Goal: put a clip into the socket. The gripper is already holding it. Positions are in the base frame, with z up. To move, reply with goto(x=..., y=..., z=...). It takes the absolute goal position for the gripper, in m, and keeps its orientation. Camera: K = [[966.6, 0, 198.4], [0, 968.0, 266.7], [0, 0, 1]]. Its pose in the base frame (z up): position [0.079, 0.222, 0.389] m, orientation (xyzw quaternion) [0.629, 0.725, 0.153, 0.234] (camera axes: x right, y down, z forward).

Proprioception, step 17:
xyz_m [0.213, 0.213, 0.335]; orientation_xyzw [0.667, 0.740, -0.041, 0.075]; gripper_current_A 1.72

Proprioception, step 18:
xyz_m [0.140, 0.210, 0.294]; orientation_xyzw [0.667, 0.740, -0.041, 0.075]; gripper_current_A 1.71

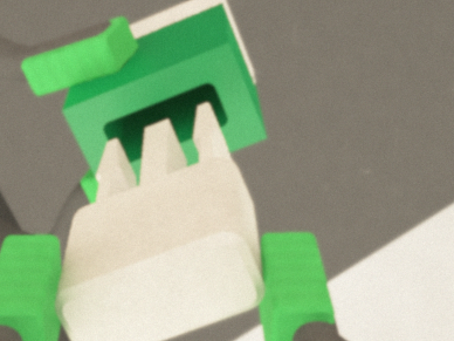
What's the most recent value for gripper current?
1.71 A
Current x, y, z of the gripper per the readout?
[0.140, 0.210, 0.294]
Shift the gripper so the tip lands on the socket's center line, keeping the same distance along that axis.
goto(x=0.140, y=0.210, z=0.294)
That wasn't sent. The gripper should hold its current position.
goto(x=0.140, y=0.210, z=0.294)
